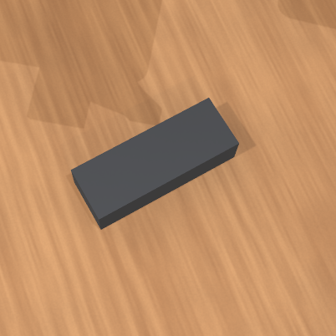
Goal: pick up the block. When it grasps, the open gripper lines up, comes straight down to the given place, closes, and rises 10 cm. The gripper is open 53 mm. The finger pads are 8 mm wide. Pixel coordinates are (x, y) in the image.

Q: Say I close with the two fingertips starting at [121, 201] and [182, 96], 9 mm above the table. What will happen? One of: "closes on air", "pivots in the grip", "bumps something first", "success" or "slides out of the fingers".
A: bumps something first
